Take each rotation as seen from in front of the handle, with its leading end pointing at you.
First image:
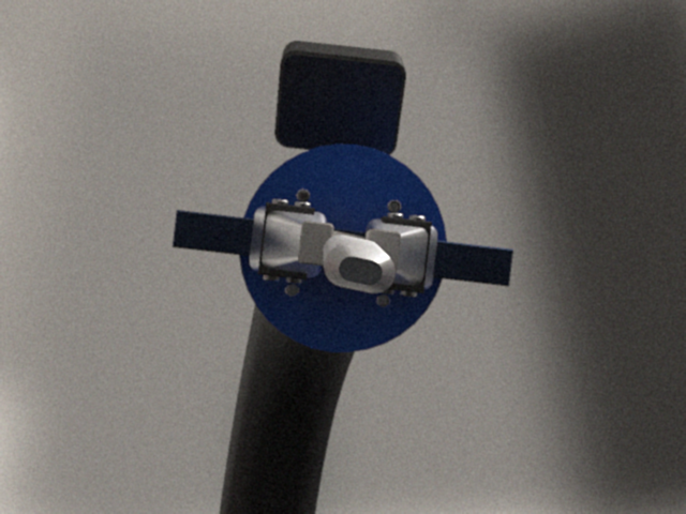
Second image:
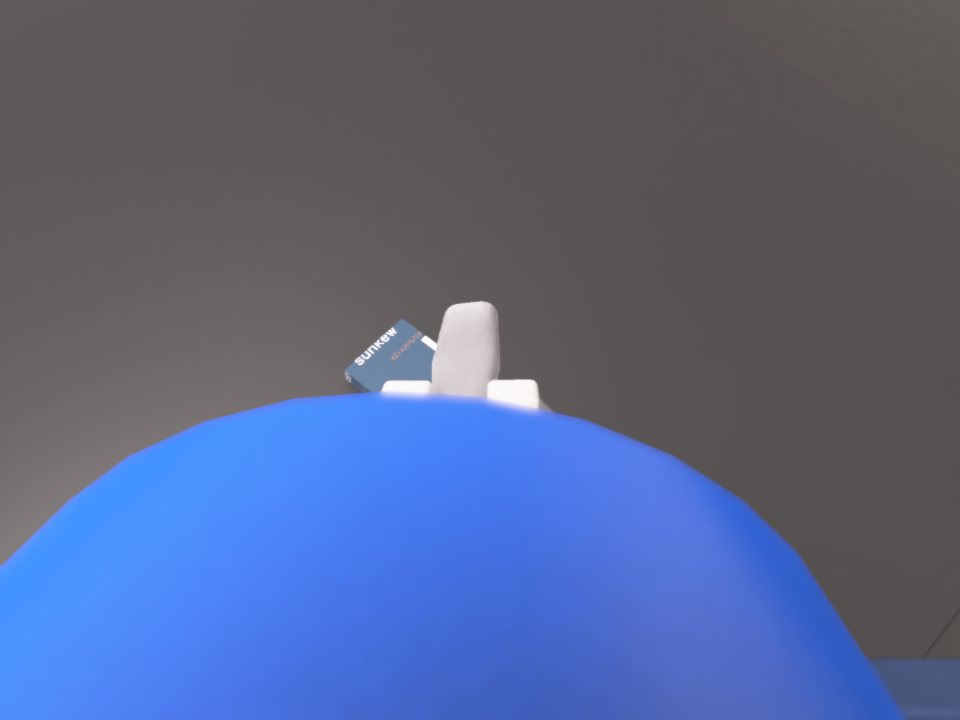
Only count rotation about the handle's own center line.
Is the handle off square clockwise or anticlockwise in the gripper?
Clockwise
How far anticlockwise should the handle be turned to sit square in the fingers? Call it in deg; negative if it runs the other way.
+5
